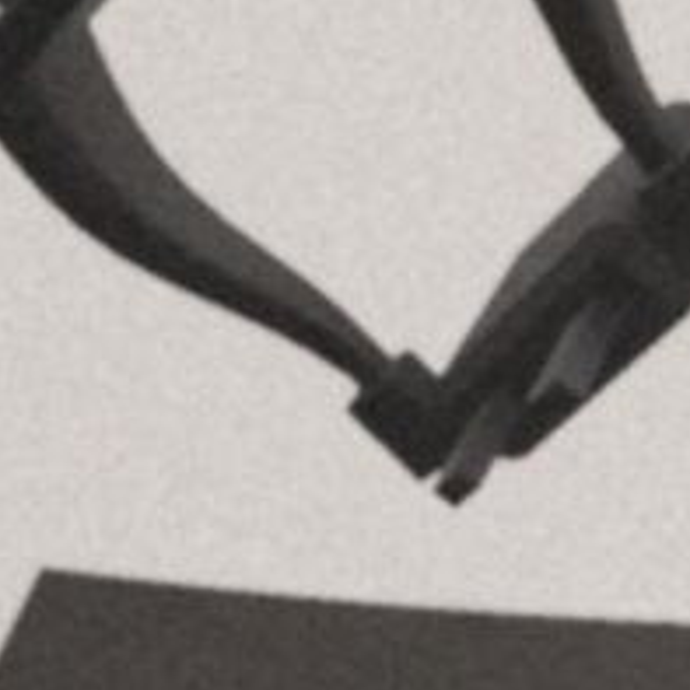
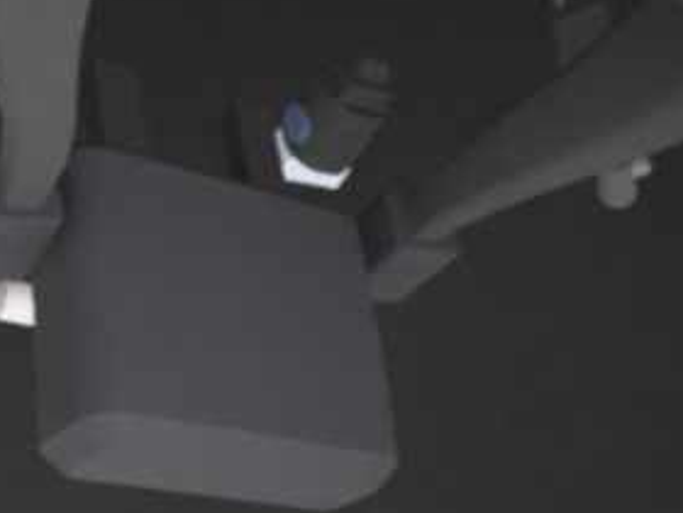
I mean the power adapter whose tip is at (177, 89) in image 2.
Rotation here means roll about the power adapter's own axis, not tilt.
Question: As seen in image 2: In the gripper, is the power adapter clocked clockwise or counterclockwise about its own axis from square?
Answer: clockwise

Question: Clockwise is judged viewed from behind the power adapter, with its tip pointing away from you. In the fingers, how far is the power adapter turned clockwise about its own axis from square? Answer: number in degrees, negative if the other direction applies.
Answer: 8

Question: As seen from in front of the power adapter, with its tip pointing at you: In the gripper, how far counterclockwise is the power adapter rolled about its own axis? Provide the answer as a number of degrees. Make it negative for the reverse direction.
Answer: 8
